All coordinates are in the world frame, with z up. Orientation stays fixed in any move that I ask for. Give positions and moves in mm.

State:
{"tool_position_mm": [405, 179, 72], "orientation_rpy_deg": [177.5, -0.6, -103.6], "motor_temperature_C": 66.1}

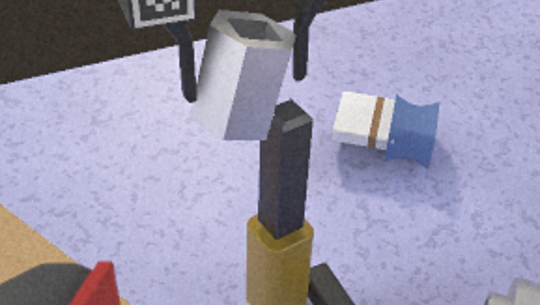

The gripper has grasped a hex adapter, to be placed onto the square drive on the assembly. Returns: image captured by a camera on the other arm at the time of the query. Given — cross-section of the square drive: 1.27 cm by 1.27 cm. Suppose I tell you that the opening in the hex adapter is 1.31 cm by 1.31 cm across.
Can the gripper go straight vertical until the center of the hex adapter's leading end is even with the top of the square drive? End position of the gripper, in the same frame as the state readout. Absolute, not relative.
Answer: [405, 179, 65]
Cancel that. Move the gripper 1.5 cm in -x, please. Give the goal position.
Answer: [390, 179, 72]
